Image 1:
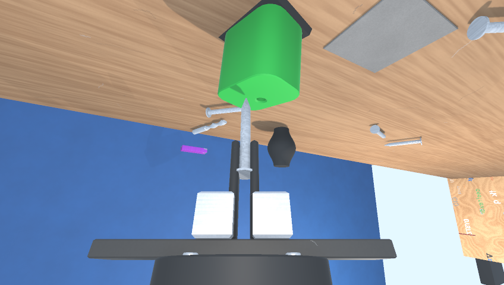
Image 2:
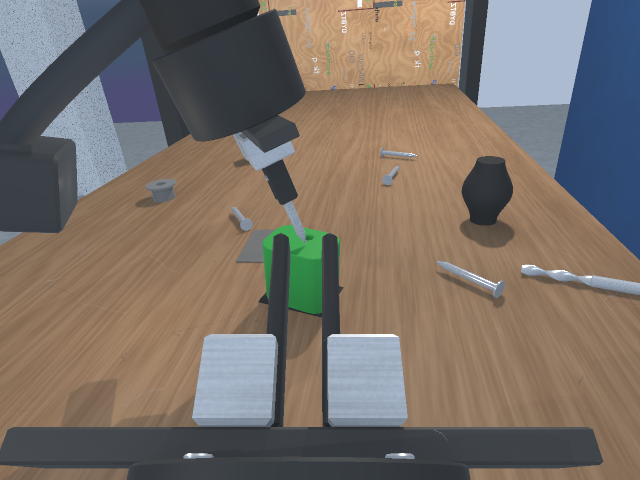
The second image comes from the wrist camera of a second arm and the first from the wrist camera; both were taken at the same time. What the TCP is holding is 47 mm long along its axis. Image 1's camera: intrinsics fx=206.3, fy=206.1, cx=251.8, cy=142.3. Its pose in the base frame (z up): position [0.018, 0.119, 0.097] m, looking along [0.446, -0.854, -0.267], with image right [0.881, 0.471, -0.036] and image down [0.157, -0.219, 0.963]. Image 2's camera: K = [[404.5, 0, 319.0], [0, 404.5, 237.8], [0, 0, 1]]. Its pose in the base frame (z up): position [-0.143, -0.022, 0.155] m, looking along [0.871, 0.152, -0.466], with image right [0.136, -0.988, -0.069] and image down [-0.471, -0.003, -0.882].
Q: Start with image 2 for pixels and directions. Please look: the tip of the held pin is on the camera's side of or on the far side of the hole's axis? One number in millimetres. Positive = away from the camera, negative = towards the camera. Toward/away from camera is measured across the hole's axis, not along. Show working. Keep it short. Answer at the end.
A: Image 2: tip at (305, 242), hole at (308, 237)
Image 1: tip at (246, 98), hole at (260, 100)
Let g be the gap along the axis, d the offset away from image 2's camera, and s the offset to the right in image 2
s ≈ -1.9 mm
In image 2 it looks -3.3 mm out along the axis: 0.87 g + 0.49 d = -3.3
In image 1 it looks -8.4 mm across the axis (right is positive): 0.95 d - 0.32 s = -8.4
Solving: g = 1.5 mm, d = -9.5 mm
Final answer: -9.5
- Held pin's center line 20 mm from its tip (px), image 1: (245, 126)
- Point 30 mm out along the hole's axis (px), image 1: (256, 150)
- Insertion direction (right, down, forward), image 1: [0.09, -0.97, 0.22]
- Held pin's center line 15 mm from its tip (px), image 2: (296, 222)
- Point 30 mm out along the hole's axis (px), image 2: (307, 192)
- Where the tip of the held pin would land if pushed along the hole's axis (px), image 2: (305, 245)
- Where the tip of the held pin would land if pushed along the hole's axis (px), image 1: (246, 95)

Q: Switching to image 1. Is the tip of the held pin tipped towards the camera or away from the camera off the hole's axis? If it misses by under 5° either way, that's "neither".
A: Away

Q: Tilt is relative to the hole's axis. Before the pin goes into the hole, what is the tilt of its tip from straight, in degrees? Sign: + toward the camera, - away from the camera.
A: -19°
